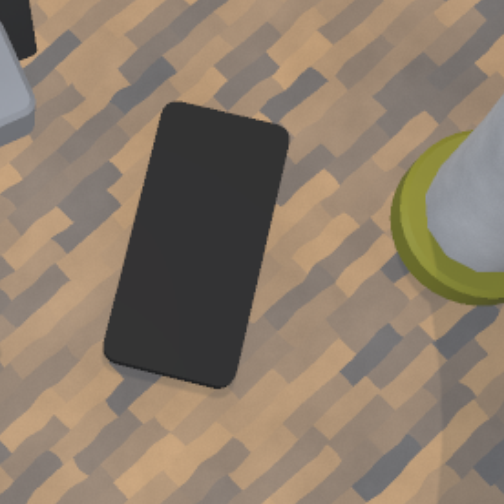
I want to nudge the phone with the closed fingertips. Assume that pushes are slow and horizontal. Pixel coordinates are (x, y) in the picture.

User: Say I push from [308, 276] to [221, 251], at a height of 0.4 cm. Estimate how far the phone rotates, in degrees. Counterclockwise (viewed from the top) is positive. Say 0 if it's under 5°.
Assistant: 0
